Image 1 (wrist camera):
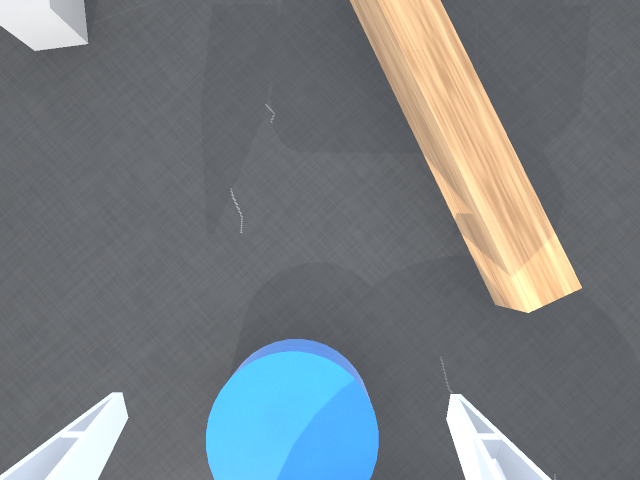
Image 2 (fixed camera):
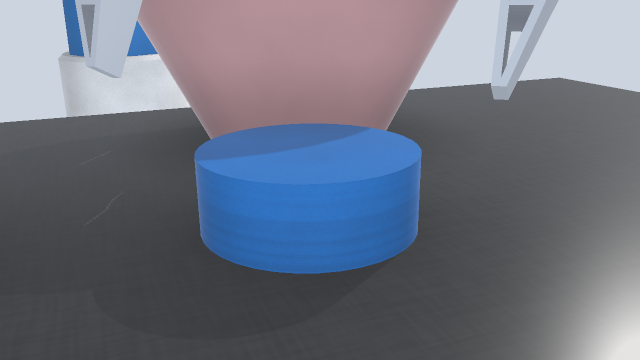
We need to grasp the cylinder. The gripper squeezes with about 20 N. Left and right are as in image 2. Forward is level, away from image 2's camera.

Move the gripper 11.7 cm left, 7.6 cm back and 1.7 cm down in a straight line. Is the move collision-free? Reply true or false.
true
